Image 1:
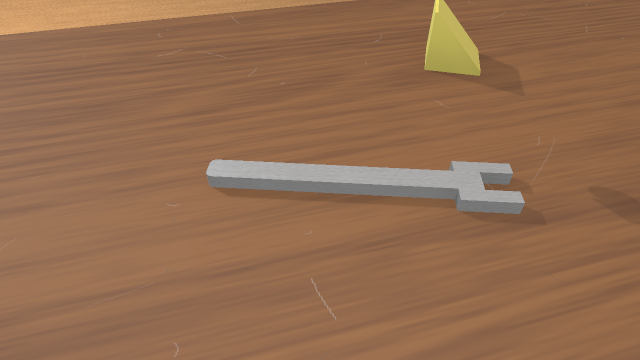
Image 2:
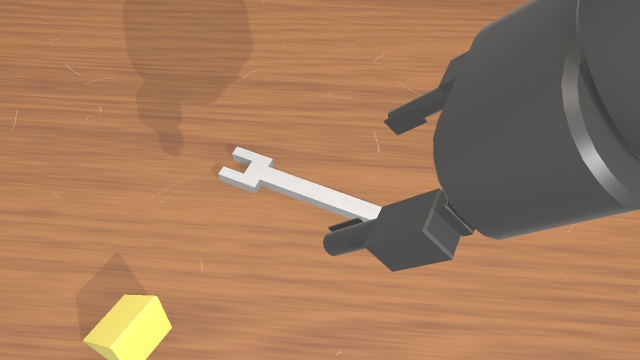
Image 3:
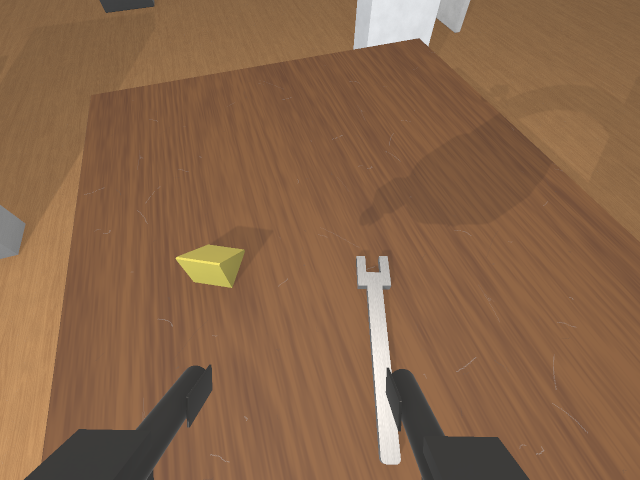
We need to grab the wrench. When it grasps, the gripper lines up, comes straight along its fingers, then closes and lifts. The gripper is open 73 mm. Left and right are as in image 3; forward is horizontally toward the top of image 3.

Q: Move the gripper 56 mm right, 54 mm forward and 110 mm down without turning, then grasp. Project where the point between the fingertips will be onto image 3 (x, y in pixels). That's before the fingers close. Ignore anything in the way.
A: (378, 329)

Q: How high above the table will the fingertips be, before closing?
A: 10 mm

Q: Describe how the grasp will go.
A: It's held firmly, and lifts cleanly.
